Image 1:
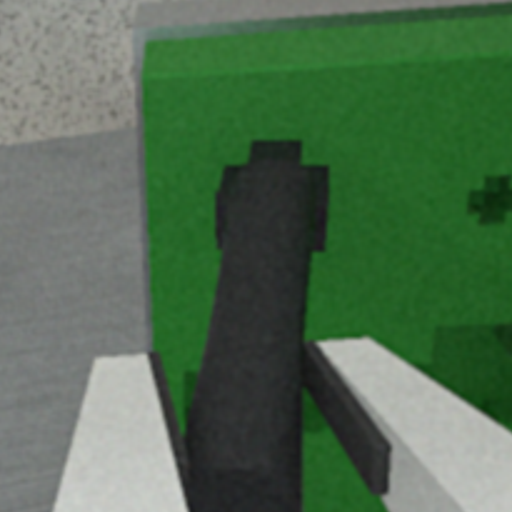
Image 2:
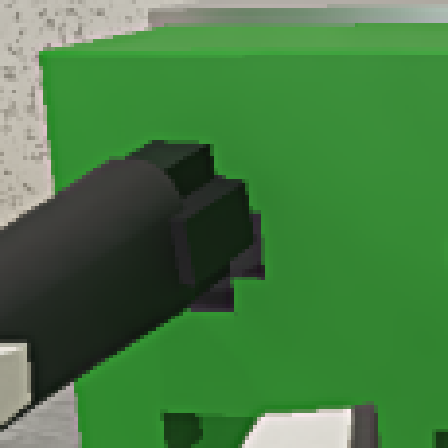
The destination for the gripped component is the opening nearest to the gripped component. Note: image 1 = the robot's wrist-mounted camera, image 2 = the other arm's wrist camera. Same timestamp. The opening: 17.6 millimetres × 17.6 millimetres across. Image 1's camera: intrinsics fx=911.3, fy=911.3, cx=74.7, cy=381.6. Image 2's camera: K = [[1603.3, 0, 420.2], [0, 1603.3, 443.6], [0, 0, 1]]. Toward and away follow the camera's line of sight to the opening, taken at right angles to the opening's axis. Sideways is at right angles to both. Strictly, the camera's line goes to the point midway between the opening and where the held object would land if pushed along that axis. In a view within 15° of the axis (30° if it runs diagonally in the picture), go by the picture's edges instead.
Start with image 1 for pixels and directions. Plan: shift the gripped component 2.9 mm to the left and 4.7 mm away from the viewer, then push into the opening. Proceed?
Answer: No. Tilt the gripped component's rear end 11.4 degrees to the right and 6.1 degrees toward the viewer, pivoting on its tip. Then make that move, and slide it straight in.
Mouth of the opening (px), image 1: (266, 212)
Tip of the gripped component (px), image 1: (275, 185)
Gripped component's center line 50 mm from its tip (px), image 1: (254, 365)
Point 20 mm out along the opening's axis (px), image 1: (279, 253)
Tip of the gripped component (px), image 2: (195, 206)
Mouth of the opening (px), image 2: (198, 244)
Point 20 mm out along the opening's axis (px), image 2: (126, 279)
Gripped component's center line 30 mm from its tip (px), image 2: (48, 298)
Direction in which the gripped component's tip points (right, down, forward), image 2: [0.43, -0.46, 0.78]
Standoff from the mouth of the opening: 2.6 mm
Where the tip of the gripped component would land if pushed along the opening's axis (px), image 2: (204, 202)
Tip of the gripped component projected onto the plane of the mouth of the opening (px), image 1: (273, 181)
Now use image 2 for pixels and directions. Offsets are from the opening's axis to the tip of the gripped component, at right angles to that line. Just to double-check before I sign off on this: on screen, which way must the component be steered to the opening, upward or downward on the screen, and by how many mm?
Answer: Downward, 4.4 mm
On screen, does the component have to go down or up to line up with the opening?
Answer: Down
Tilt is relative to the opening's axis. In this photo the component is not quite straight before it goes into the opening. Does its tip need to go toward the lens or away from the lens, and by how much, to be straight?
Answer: Away from the lens, 11.9°
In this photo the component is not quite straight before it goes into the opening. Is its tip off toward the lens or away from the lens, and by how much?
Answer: Toward the lens, 11.9°
